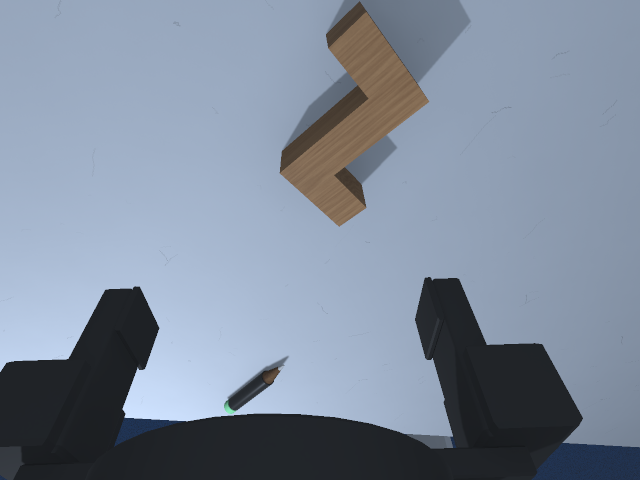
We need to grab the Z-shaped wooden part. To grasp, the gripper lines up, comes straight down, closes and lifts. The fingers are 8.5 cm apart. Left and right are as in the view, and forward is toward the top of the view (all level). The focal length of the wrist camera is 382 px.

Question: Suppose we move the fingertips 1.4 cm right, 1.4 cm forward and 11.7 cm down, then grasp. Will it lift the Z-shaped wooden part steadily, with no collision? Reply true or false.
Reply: false
